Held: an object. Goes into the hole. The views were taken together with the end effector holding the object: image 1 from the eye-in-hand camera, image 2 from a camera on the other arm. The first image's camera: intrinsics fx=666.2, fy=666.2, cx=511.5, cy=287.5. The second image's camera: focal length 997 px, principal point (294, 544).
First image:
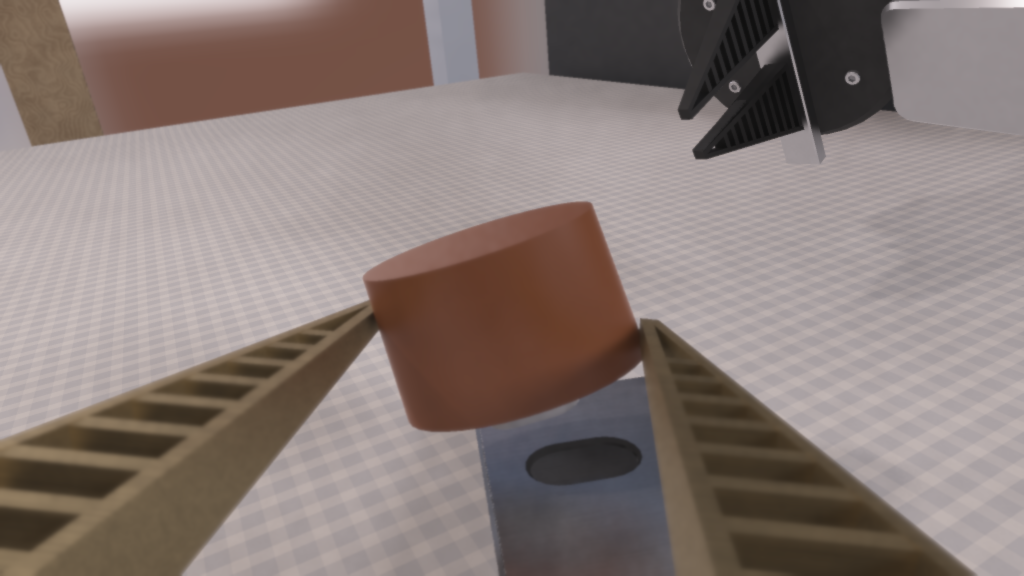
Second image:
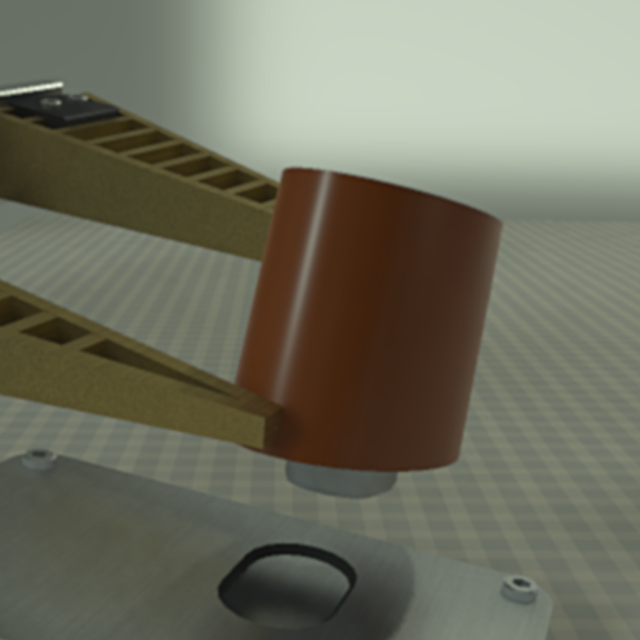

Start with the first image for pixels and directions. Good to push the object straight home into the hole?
No. Tilt the object's tail end 12° right, pivoting on its leading end. Roll it 7° counterclockwise, as seen from its tail end. Move the object 10 mm right and 1 mm to the near side. Then slide it straight in.
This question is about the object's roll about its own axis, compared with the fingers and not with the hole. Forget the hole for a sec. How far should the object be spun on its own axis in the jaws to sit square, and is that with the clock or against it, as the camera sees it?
8 degrees with the clock
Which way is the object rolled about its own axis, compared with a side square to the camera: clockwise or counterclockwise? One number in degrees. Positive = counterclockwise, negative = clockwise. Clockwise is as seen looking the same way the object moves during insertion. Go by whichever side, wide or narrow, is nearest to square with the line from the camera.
-7
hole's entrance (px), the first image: (583, 459)
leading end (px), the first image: (533, 407)
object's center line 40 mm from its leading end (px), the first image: (478, 246)
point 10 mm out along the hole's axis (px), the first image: (580, 421)
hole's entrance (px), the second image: (289, 582)
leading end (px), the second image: (340, 483)
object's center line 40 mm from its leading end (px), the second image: (396, 211)
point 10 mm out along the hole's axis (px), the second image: (297, 522)
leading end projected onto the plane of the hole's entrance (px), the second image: (327, 561)
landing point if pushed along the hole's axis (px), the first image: (539, 459)
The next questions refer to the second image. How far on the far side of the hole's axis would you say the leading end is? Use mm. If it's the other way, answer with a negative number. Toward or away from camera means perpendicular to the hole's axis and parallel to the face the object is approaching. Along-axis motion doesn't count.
9
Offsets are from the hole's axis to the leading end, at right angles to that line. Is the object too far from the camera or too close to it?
Too far from the camera, by 9 mm.
